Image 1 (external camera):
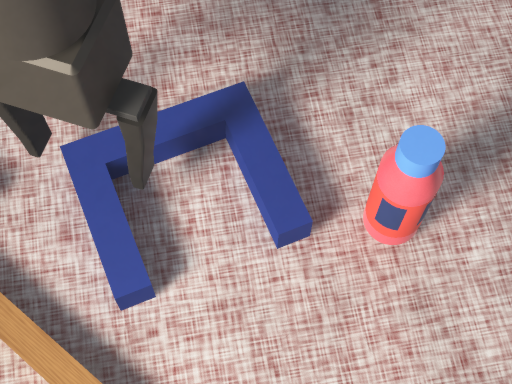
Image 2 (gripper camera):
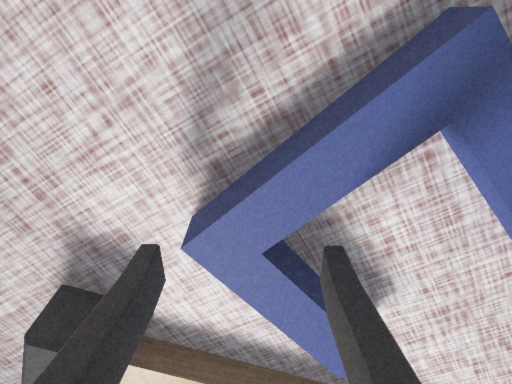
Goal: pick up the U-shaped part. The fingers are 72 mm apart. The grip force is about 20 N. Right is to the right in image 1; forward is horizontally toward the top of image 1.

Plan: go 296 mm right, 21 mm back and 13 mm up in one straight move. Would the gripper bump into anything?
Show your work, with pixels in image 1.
Path of the gripper's tip: (91, 159) to (508, 178)
Height above the table: 33 mm to 46 mm
After 153 mm, a finger hits the bottle at (380, 163).
Answer: Yes
